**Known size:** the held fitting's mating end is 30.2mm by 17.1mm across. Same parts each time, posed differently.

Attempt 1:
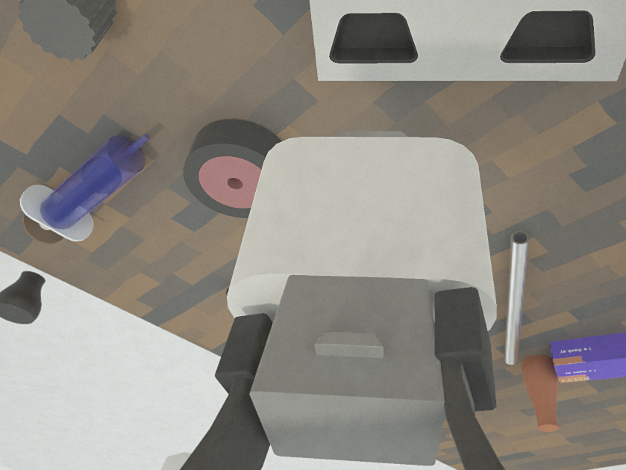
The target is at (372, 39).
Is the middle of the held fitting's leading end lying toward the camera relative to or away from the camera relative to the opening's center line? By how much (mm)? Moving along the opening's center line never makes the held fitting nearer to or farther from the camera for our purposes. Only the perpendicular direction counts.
toward, 0.3 mm
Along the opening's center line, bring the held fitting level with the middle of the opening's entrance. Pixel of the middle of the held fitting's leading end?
(380, 38)

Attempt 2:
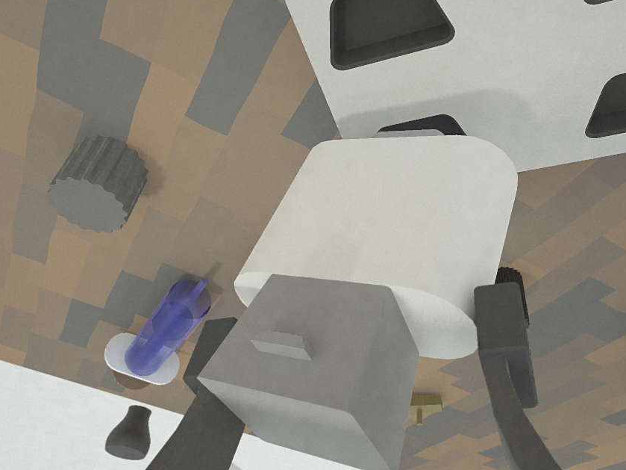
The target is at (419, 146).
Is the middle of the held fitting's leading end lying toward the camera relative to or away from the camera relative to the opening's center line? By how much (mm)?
toward, 5.9 mm
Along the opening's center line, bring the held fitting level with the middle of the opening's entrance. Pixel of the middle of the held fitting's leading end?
(413, 130)

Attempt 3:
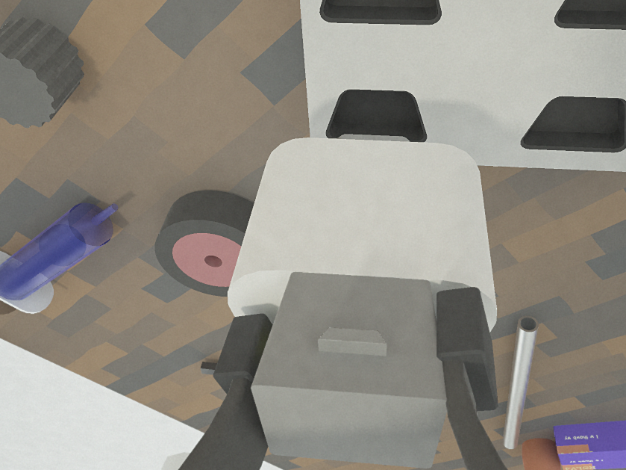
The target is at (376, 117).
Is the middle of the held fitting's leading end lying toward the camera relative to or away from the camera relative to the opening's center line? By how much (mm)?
0.0 mm
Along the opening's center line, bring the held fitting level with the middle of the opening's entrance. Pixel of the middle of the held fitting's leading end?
(376, 117)

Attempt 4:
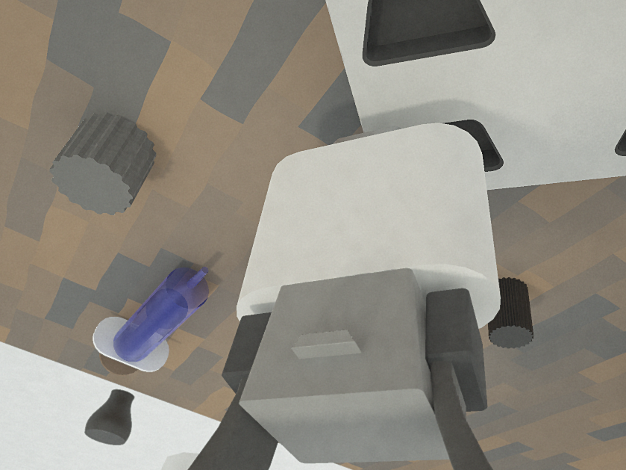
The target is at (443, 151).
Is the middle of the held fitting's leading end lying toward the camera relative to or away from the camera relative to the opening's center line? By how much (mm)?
toward, 1.4 mm
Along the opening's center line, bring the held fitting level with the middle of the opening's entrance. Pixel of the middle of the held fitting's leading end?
(376, 143)
